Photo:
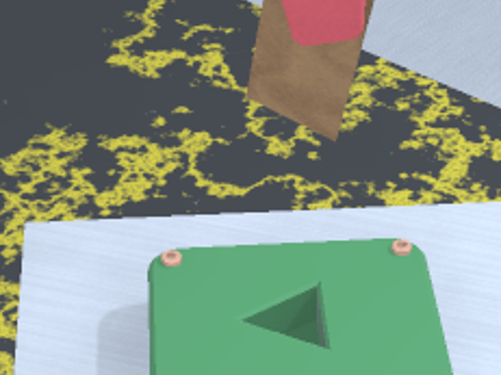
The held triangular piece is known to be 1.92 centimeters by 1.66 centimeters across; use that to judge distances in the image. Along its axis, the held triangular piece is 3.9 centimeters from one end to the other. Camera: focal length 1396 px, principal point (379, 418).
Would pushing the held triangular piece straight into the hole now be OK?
Not yet. Swing the held triangular piece's top 9° left and 16° away from the camera, pivoting on its lower end. Move the held triangular piece 2 mm left and 1 mm towards the camera. Then guide it straight in.
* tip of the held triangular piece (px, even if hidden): (303, 103)
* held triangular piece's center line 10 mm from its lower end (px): (311, 67)
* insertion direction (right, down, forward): [-0.04, 0.69, 0.72]
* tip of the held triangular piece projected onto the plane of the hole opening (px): (302, 311)
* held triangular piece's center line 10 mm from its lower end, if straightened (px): (303, 57)
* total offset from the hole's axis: 2 mm
